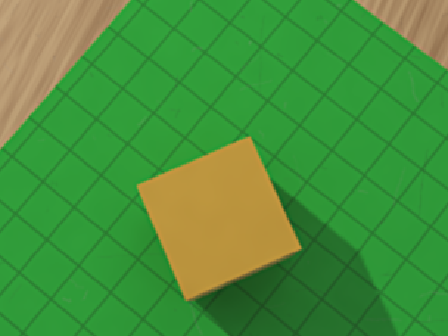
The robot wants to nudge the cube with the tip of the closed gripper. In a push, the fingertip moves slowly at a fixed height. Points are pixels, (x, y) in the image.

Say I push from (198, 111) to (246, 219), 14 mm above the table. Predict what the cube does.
It slides, and turns clockwise by about 35° (seen from above).
